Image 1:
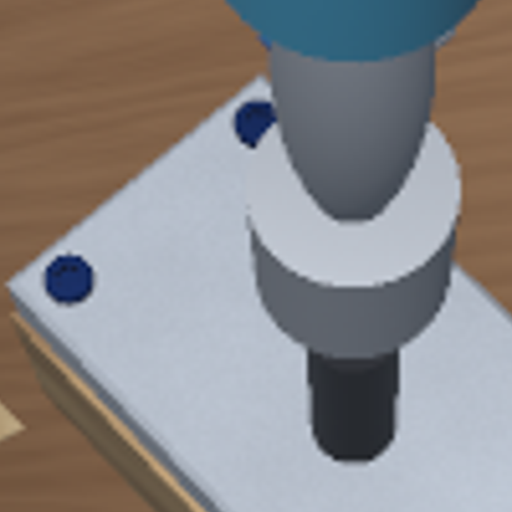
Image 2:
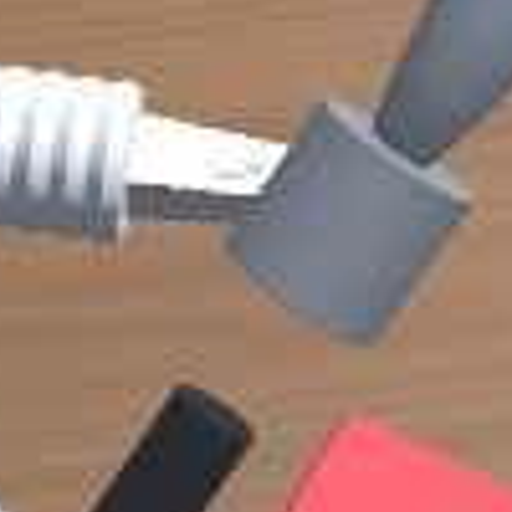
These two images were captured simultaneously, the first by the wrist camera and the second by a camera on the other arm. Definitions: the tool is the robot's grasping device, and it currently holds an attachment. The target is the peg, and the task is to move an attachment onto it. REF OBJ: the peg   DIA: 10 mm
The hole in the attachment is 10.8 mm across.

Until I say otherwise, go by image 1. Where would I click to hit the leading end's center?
(352, 267)

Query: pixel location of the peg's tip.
(353, 326)

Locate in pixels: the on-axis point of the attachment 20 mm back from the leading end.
(352, 179)

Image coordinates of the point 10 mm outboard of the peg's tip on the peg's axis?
(352, 289)

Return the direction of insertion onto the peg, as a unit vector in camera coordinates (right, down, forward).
[0.00, 0.36, 0.93]

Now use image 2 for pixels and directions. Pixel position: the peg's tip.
(216, 412)

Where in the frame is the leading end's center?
(298, 293)

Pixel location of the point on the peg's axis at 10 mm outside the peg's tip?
(269, 335)

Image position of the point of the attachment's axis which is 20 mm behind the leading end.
(408, 135)

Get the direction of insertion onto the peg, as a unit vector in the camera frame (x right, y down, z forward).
[-0.54, 0.81, 0.23]

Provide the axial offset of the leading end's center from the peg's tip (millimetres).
15.4

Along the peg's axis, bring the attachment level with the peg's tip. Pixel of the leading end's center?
(216, 412)

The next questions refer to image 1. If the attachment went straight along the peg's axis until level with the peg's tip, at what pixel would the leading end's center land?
(353, 325)
